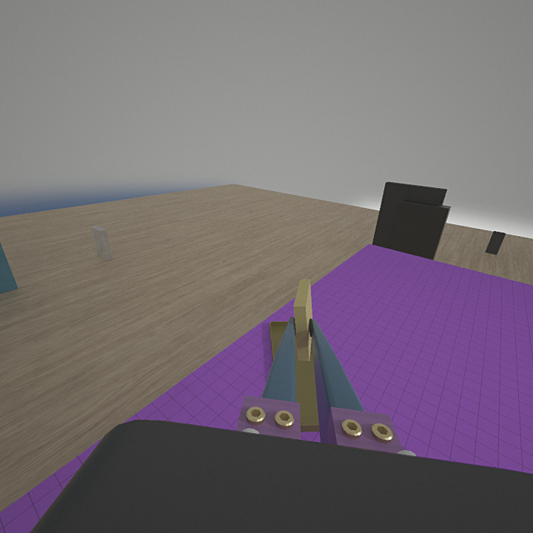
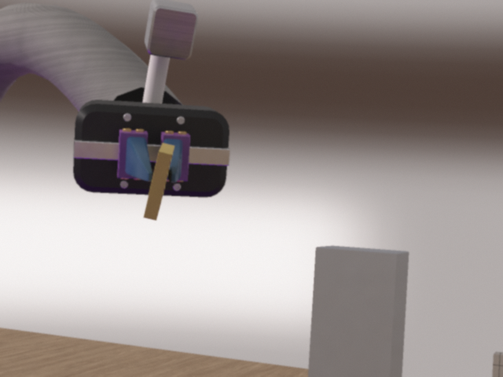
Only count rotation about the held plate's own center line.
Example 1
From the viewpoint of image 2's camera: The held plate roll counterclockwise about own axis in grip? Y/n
no

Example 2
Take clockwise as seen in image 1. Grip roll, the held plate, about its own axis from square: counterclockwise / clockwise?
counterclockwise
